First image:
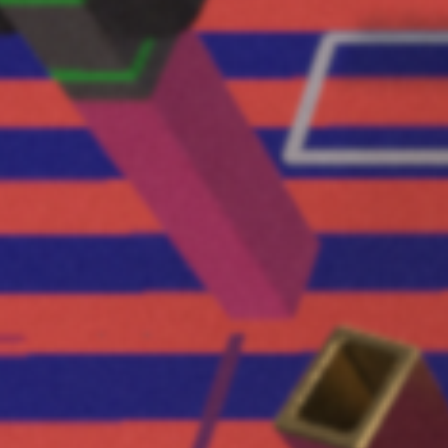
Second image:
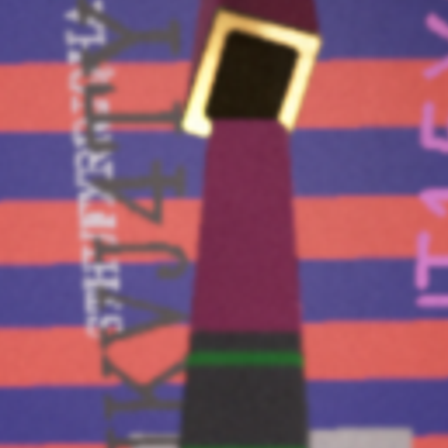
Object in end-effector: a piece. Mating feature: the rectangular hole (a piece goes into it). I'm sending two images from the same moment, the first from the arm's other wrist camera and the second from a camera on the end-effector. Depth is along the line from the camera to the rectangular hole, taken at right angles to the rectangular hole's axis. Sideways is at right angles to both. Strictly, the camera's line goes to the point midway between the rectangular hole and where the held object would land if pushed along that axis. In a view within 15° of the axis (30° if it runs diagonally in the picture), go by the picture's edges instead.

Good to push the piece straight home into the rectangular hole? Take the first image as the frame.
No. Roll the piece 15.7 degrees clockwise, as seen from its rear end. Then push it straight in.
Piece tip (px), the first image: (275, 280)
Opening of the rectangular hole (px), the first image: (345, 385)
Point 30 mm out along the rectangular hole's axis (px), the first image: (235, 216)
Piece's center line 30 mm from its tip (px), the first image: (132, 61)
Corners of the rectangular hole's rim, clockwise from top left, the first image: (340, 337), (399, 355), (352, 435), (290, 416)
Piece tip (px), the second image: (247, 170)
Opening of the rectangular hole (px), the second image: (250, 84)
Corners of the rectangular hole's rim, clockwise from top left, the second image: (228, 27), (302, 48), (272, 139), (200, 119)
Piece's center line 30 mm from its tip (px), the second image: (245, 392)
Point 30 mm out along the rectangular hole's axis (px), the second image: (249, 230)
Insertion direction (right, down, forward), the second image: [-0.04, -0.36, 0.93]
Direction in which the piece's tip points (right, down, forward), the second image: [-0.04, -0.36, 0.93]
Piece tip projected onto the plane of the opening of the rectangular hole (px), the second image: (249, 83)
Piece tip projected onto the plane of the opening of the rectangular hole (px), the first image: (344, 384)
